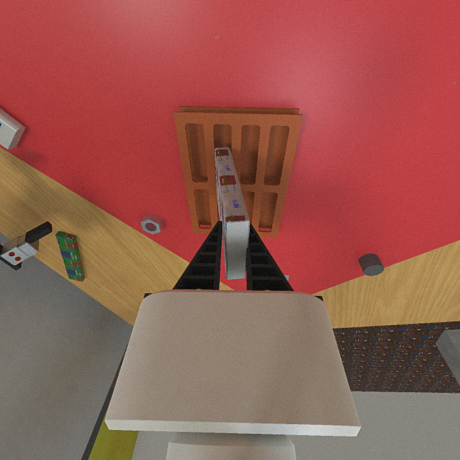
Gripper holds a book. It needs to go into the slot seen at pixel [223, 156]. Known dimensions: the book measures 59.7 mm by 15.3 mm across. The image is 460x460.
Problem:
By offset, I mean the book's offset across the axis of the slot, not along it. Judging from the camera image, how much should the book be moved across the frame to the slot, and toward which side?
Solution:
4 mm toward the left

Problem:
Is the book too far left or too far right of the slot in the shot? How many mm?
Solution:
Right, 4 mm

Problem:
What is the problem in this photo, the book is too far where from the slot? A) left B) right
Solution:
B

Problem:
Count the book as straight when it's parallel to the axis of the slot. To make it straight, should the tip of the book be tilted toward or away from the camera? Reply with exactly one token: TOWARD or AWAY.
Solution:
TOWARD

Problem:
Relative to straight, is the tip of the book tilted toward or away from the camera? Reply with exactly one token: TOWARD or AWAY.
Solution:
AWAY

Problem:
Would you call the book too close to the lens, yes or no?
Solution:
No

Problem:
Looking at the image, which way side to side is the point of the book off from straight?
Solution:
Left
